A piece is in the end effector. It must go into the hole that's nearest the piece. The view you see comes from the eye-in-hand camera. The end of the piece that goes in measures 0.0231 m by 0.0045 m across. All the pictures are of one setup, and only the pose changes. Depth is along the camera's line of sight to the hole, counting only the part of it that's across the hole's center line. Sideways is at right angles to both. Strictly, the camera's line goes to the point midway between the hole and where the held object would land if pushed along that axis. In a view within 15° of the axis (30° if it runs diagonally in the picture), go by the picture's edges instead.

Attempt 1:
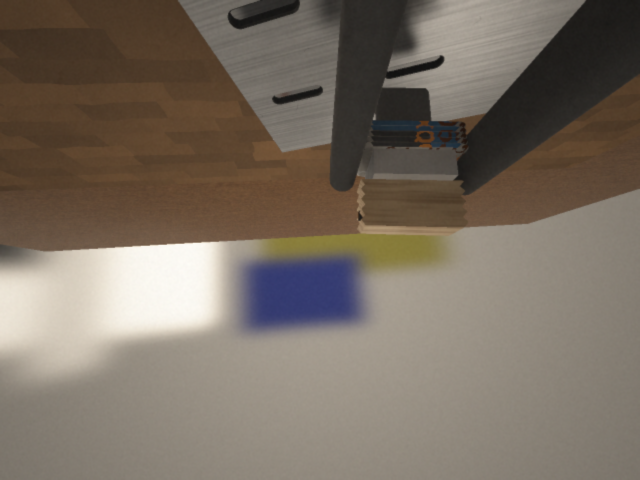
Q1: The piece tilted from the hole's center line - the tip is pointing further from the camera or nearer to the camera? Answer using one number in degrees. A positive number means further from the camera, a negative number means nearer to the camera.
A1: +4
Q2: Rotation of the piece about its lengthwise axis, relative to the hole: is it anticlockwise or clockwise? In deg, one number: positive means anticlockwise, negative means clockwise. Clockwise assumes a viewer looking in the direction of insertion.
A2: -11
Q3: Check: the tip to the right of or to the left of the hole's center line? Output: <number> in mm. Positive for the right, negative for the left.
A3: -6
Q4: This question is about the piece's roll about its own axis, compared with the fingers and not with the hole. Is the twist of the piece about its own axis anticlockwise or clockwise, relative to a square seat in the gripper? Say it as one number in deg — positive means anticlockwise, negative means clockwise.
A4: +1
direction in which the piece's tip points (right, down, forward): [0.03, -0.97, 0.24]
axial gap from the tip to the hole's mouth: 10 mm

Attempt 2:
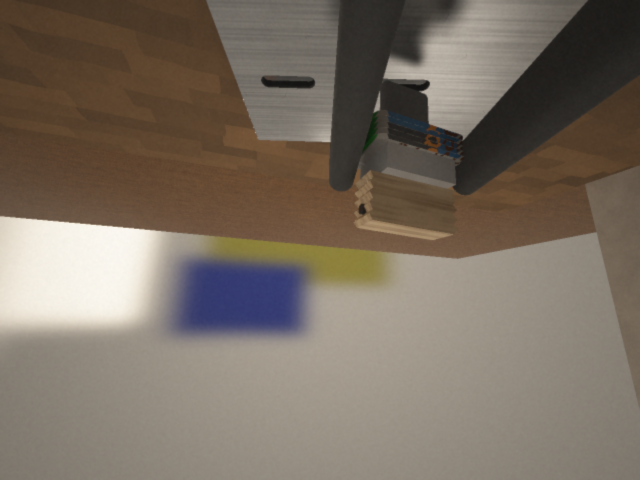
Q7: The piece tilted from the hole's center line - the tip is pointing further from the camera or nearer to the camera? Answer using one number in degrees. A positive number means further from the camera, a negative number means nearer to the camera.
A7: 0
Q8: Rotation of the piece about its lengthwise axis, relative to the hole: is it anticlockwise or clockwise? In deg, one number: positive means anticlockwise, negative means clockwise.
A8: -18
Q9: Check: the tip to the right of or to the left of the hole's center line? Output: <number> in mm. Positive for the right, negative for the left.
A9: +1
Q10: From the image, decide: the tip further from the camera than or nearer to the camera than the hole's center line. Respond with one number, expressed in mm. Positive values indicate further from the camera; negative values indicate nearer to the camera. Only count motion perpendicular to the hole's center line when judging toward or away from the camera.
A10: -6
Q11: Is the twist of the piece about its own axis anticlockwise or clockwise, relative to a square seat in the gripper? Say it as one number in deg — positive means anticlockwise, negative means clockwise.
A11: -18
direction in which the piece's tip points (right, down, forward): [0.07, -0.97, 0.23]
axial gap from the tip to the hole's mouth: 9 mm

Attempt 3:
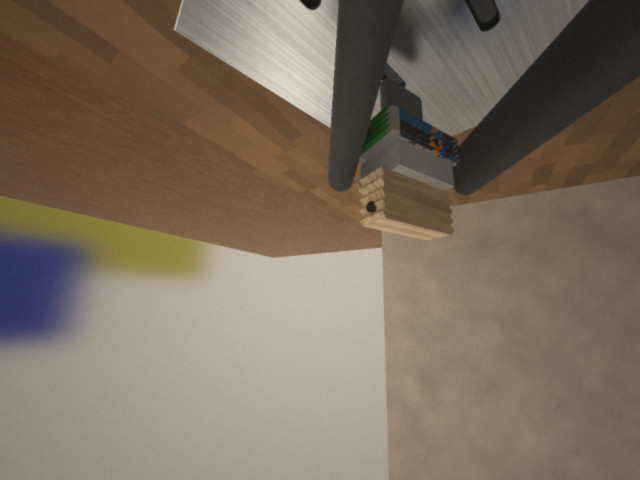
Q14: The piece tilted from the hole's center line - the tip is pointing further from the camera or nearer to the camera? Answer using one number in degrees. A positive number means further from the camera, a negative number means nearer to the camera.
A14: 0
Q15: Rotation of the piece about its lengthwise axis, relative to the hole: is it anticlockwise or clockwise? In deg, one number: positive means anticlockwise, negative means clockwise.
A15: +11
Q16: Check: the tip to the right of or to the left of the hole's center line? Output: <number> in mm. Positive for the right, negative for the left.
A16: +6
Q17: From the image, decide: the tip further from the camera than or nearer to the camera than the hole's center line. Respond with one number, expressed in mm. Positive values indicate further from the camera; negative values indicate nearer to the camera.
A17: -1
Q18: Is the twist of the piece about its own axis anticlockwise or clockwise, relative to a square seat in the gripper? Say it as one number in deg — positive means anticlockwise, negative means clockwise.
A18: -30
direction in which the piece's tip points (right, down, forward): [0.03, -0.97, 0.24]
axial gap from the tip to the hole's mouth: 12 mm

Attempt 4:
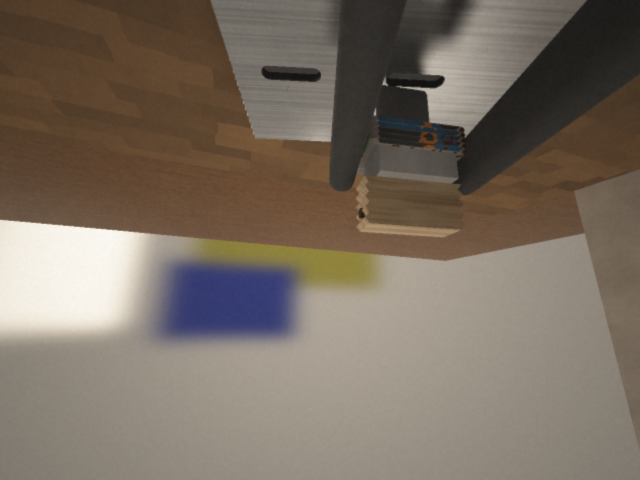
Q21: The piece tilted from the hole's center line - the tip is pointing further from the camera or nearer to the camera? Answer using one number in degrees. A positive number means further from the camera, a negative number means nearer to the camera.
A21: 0
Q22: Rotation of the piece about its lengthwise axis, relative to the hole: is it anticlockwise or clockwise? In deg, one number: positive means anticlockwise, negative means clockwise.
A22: -5
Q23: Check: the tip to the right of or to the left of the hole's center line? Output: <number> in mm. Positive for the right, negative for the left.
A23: -6
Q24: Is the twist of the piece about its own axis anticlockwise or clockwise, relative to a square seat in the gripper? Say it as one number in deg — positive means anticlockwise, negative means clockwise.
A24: -8
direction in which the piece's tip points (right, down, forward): [0.03, -0.97, 0.24]
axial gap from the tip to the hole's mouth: 4 mm

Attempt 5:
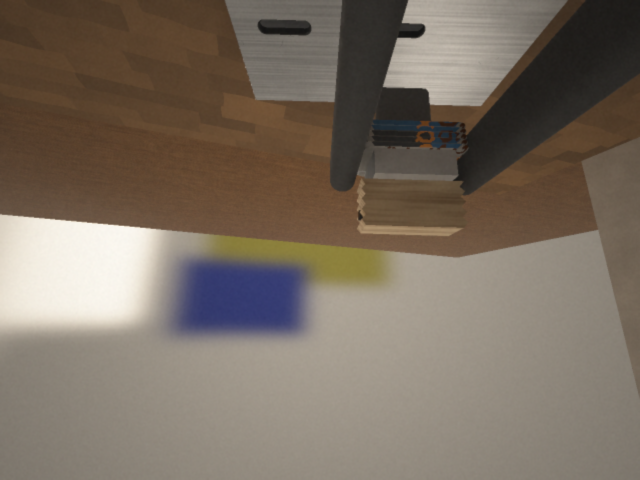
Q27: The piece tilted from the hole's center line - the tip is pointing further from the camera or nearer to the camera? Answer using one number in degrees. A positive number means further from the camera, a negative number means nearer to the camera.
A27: 0
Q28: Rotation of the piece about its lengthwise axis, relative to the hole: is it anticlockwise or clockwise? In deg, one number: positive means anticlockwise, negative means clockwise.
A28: 0
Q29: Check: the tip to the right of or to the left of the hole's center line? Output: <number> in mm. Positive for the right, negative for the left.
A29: 0
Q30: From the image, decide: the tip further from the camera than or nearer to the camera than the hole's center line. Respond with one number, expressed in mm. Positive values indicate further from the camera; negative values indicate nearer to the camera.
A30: 0
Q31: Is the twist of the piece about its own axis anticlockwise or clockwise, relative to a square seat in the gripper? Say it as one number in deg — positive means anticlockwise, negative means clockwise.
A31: 0
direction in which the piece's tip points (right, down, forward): [0.03, -0.97, 0.24]
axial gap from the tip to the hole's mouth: 34 mm
